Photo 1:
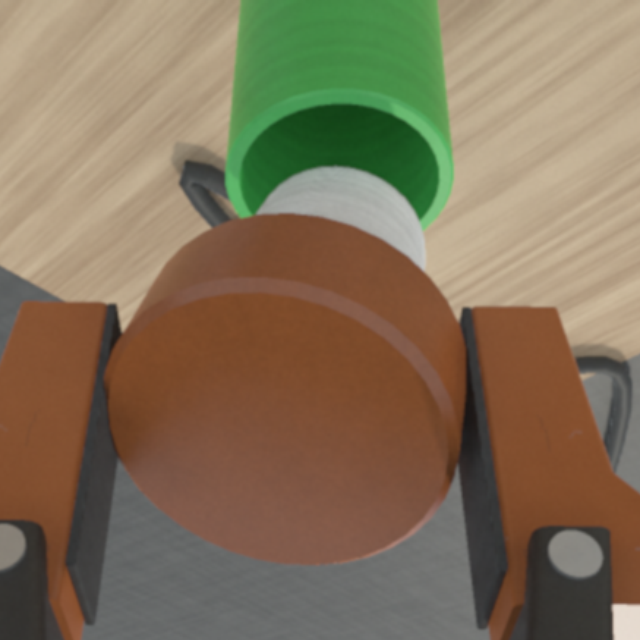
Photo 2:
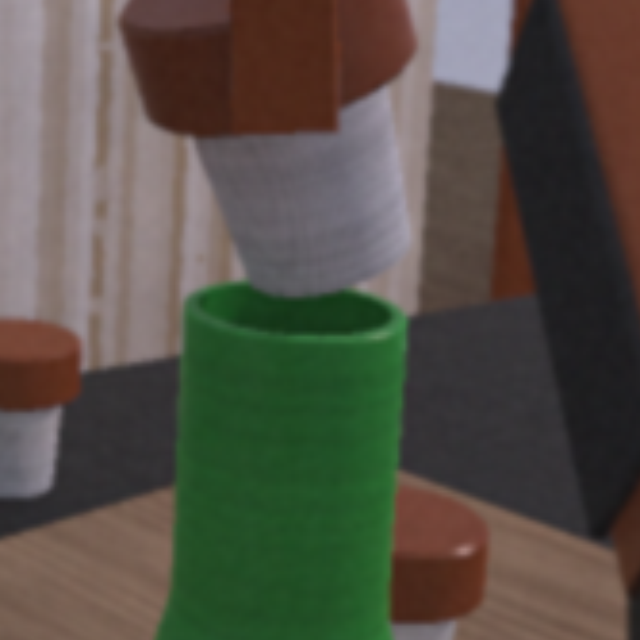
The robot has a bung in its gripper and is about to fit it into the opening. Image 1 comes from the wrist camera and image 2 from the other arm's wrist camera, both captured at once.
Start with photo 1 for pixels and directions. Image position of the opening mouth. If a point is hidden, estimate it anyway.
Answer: (339, 183)

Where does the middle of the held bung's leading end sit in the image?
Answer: (338, 247)

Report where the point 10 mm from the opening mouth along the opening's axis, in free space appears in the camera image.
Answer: (339, 239)

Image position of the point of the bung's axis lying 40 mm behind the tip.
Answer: (274, 438)

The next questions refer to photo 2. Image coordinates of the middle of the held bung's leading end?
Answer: (327, 255)

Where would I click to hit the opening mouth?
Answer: (294, 307)

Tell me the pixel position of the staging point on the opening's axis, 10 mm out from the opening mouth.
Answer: (298, 236)

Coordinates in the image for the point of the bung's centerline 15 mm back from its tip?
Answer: (300, 155)

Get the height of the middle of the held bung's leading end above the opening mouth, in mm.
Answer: 7.6 mm

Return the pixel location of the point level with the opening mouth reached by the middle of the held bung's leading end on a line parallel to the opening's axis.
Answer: (324, 309)

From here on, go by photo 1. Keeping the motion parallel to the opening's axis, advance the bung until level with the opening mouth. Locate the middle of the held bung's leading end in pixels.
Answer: (338, 206)

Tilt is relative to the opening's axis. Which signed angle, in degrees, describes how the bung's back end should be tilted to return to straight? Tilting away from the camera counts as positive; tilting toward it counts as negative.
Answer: +18°

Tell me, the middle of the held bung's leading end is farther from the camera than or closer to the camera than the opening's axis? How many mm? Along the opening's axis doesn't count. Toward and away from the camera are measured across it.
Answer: Farther, 4.1 mm

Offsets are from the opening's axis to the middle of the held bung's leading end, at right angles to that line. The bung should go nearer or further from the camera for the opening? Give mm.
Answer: Nearer, 4.1 mm.

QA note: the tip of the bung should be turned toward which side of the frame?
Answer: Left

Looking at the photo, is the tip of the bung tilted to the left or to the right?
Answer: To the right.

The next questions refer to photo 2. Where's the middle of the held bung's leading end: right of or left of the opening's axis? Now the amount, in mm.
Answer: Right, 4.1 mm
